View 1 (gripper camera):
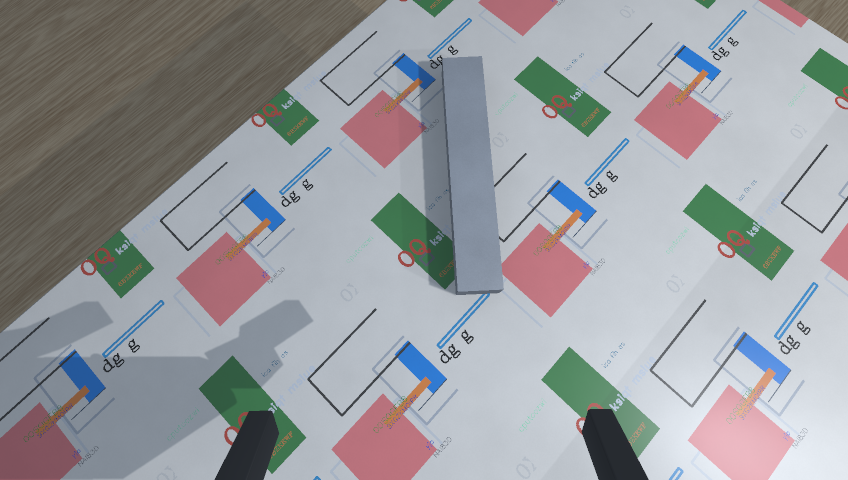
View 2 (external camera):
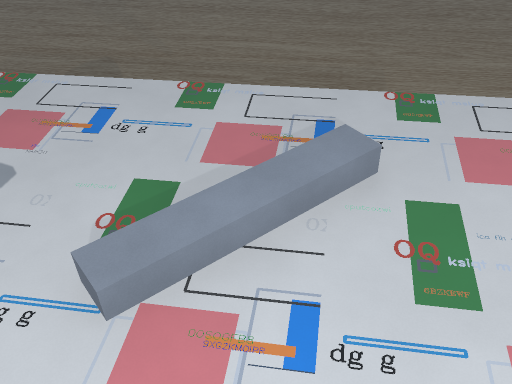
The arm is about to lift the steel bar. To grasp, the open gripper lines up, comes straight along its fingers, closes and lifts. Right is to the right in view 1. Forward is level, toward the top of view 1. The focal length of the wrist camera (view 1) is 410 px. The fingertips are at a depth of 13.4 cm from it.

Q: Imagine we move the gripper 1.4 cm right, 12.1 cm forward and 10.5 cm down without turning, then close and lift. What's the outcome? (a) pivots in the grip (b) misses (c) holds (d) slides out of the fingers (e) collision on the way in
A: b
